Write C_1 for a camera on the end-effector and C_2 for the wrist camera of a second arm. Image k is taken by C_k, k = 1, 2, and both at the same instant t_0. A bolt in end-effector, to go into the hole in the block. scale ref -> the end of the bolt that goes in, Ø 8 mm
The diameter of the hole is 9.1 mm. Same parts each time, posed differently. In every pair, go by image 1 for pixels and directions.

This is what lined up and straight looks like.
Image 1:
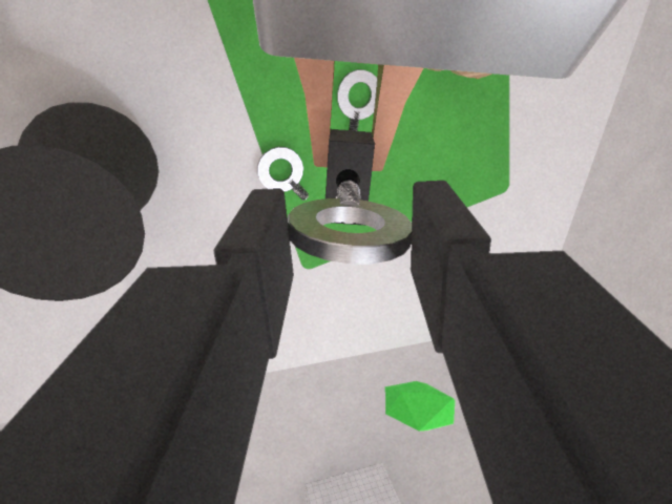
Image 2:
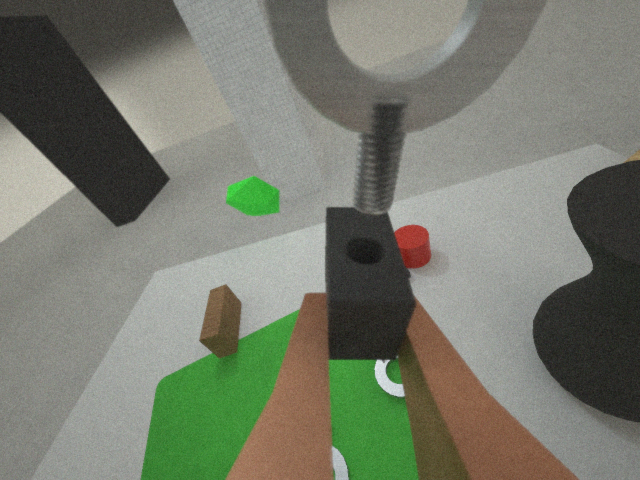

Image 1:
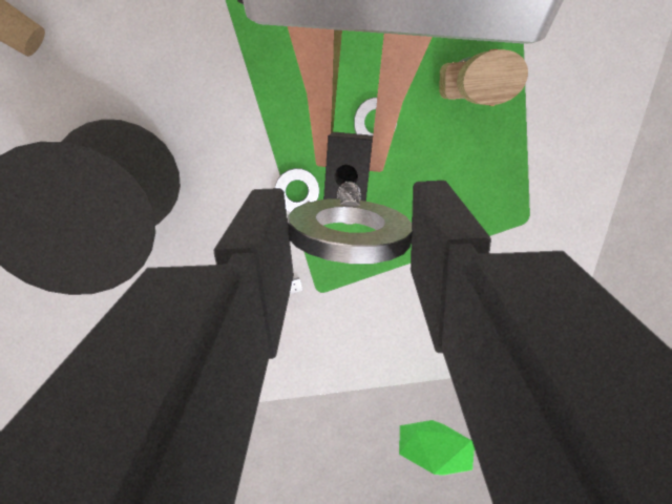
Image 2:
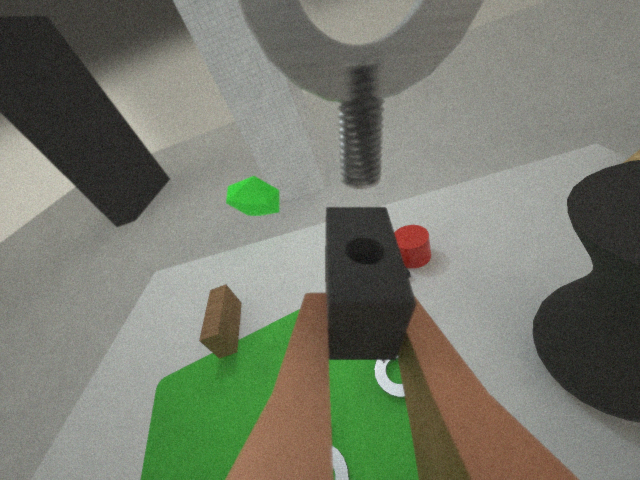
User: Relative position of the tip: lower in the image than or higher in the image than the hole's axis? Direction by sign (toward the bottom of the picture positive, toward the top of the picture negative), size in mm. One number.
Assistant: 2.8
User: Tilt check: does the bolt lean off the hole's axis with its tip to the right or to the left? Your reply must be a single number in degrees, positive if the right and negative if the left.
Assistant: -4
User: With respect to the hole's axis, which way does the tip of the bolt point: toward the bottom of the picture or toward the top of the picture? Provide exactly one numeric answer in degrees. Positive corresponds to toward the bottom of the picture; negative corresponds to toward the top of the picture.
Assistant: -6
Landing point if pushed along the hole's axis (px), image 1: [351, 183]
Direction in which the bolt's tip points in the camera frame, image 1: [0.02, -0.44, 0.90]
